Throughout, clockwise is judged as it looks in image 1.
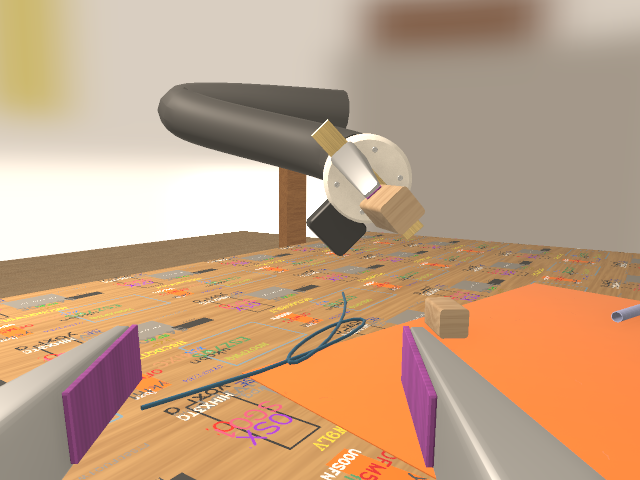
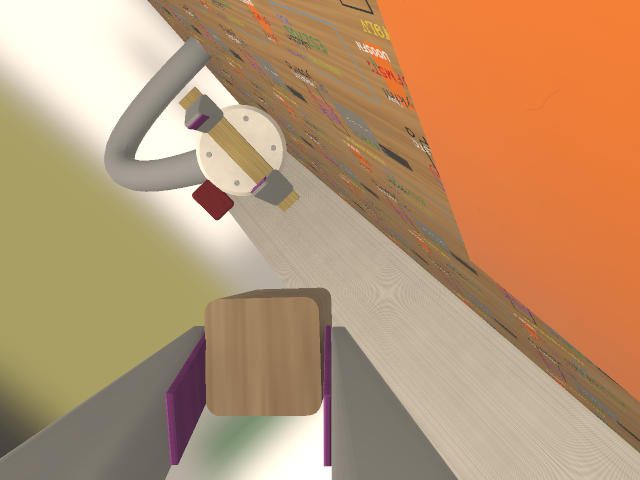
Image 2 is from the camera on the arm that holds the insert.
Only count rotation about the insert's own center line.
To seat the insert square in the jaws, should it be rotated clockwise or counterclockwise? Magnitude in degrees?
2 deg counterclockwise
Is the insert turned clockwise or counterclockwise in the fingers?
Clockwise
